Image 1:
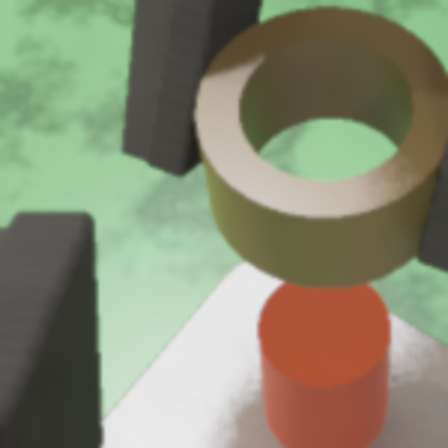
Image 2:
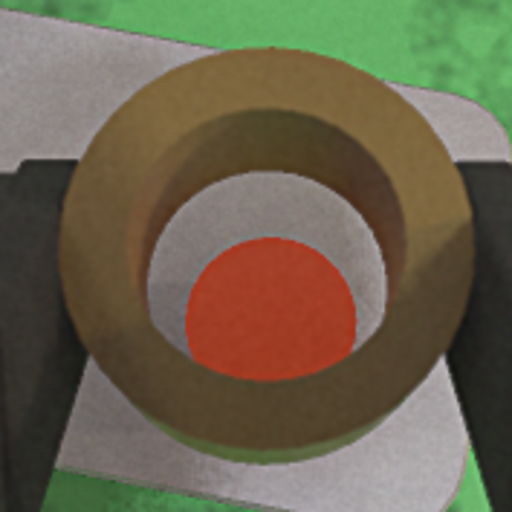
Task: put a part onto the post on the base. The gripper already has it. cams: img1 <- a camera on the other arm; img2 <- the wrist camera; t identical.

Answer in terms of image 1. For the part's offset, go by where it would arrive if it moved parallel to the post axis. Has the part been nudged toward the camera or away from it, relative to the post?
Away from it
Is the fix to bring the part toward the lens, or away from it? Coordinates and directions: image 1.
Toward the lens, 2 mm.
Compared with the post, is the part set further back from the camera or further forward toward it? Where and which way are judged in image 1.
Further back
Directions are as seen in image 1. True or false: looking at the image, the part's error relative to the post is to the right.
True
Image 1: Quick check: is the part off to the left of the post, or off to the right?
It's off to the right.
